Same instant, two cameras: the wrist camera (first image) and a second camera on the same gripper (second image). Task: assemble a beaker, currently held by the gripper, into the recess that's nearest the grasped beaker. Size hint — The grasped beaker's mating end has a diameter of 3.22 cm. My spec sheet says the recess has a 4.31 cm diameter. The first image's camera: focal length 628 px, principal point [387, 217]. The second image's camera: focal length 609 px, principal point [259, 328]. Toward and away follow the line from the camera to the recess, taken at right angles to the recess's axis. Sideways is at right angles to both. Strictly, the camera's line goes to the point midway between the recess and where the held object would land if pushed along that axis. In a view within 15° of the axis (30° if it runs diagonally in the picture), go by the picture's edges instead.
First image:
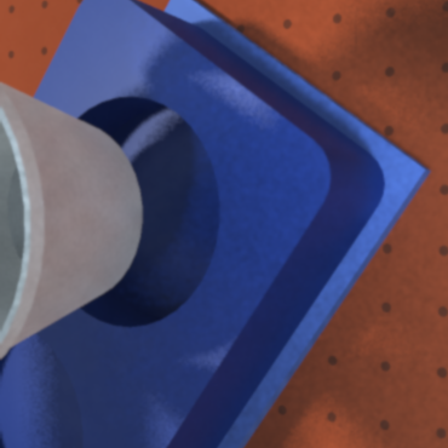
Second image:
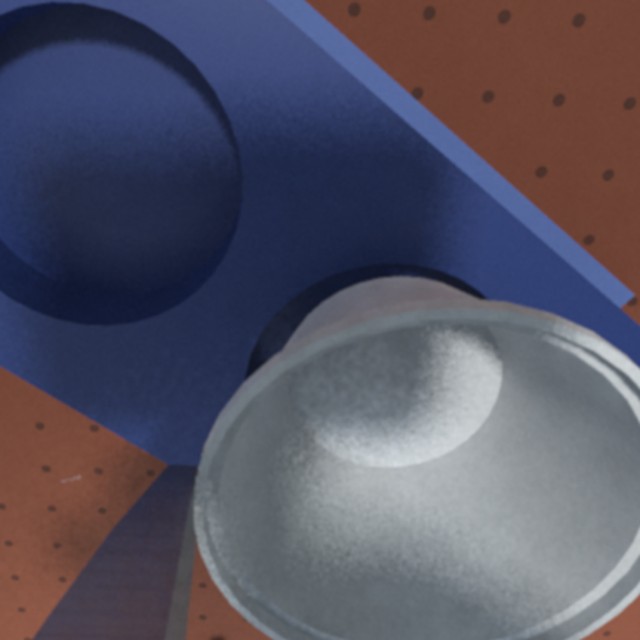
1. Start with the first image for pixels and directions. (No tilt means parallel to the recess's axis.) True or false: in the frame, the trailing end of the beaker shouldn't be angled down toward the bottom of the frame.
True
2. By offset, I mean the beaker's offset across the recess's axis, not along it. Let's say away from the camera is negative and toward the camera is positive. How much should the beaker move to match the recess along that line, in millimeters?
+6 mm
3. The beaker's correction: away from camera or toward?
Toward the camera.
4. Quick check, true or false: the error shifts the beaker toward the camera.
False
